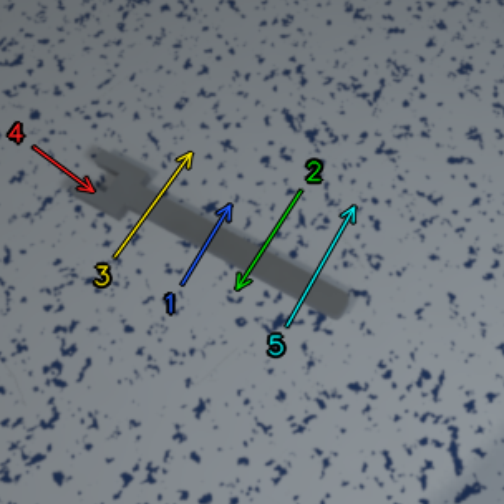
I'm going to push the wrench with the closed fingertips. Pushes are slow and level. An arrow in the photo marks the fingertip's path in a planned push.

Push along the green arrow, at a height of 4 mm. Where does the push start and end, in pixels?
From (300, 191) to (237, 288)

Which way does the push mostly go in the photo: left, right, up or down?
down

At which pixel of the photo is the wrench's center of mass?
(199, 231)

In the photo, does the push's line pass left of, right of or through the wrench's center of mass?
Right of it

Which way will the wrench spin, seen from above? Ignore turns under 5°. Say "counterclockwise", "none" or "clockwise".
clockwise
